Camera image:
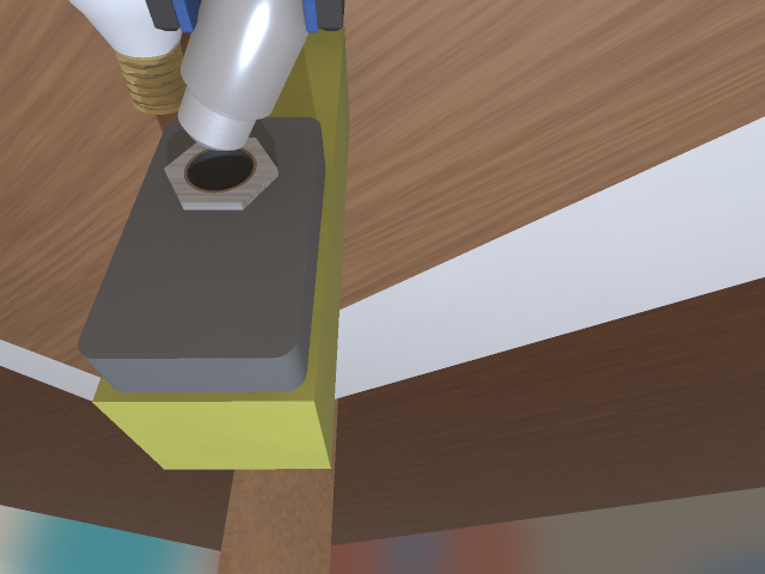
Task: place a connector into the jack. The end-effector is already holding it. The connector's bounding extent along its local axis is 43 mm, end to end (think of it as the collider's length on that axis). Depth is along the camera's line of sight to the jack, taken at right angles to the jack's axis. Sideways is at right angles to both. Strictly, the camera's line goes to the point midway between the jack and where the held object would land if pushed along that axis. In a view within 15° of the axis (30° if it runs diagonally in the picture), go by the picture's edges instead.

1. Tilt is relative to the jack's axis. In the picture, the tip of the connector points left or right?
left
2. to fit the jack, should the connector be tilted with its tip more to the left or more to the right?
right
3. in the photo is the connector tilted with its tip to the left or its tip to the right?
left
